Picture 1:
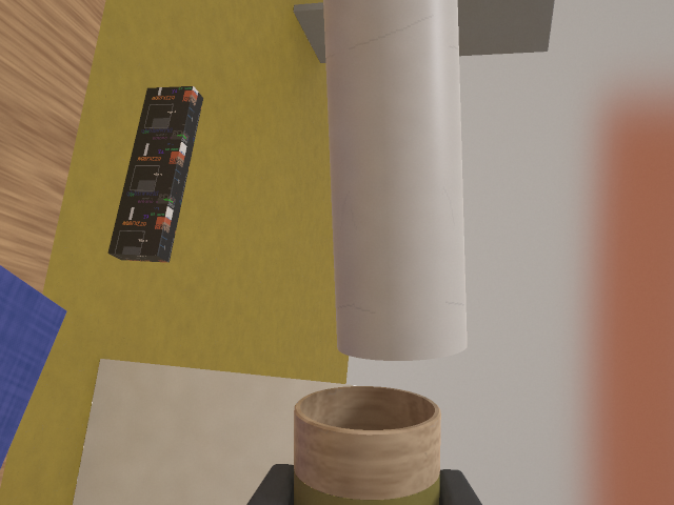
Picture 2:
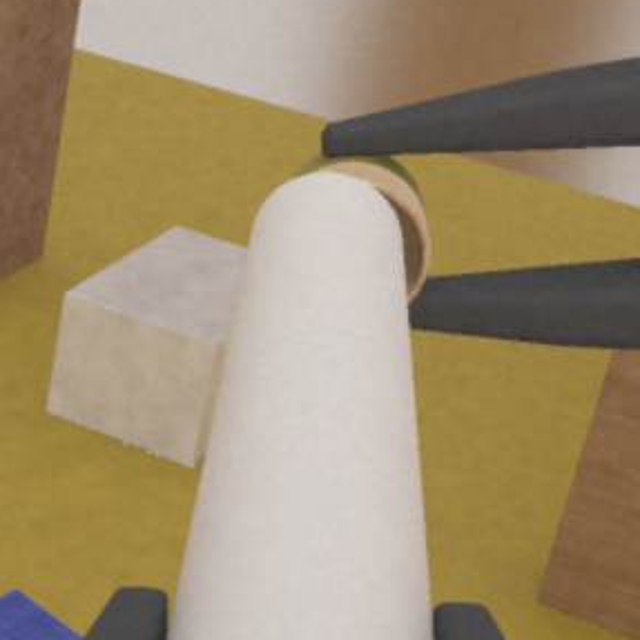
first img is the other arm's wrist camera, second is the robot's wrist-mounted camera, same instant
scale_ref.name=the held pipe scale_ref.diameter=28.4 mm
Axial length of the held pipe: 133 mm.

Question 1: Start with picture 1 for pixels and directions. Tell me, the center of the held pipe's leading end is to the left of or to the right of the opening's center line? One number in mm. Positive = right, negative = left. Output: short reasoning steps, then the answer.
Tip at [401, 345], opening at [367, 406]
Gap along the axis ≈ 12.4 mm
Pushed straight in, it lands at [400, 400]
Its miss has a component of 33.4 px right
Scale that way ≈ 4.59 px/mm
Offset = 33.4 / 4.59 = 7.3 mm
So: 7.3
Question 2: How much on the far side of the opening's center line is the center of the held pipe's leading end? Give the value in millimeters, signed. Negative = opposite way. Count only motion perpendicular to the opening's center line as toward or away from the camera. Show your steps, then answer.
Picture 1: tip at [401, 345], opening at [367, 406]
Picture 2: tip at [326, 242], opening at [351, 255]
Let g be the gap along the axis, d the offset away from picture 1's camera, and s the offset to the right in picture 1
s ≈ 7.3 mm
In picture 1 it looks 13.2 mm out along the axis: 0.95 g + 0.31 d - 0.01 s = 13.2
In picture 2 it looks -4.7 mm across the axis (right is positive): -1.0 d = -4.7
Solving: g = 12.4 mm, d = 4.7 mm
So: 4.7
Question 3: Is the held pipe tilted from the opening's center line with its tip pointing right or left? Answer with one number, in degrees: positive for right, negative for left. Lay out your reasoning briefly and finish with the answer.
Tip at [401, 345]
50 mm back along its center line: [393, 116]
If it were straight, that would be at [405, 116]
The difference has a component of 11.4 px left
At about 4.66 px/mm, that's 11.4 / 4.66 = 2.4 mm
Its back end leans asin(2.4 / 50) = 3° that way, so its tip points right
So: 3
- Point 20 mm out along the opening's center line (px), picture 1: [368, 314]
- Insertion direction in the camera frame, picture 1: [-0.01, 1.00, 0.06]
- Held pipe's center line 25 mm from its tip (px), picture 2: [322, 300]
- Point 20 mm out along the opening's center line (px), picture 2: [350, 294]
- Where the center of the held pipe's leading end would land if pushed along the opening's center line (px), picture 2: [328, 220]
